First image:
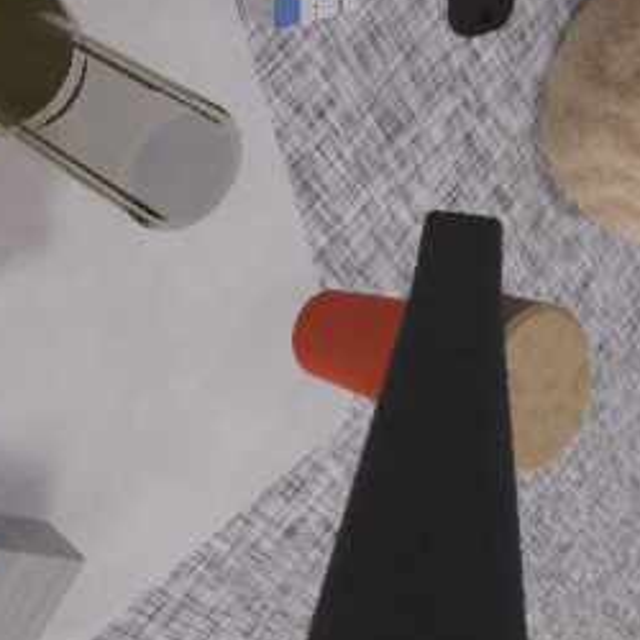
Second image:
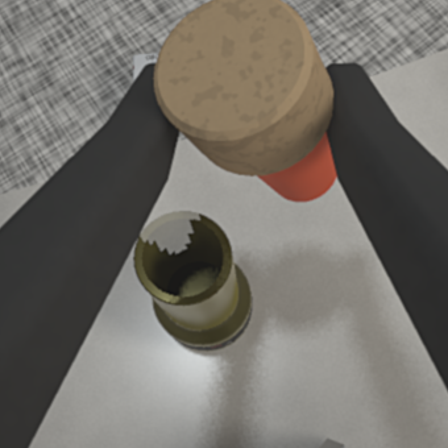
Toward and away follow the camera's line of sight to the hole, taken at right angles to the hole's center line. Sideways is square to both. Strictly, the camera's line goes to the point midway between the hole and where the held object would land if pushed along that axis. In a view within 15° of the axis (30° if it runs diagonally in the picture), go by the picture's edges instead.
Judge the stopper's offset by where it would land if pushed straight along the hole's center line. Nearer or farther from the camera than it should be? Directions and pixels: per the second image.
farther
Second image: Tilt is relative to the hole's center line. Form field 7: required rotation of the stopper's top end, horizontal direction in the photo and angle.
Right, 17°
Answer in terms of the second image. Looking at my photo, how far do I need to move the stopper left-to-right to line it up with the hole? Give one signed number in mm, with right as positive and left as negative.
-26.5 mm
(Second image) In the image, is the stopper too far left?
No
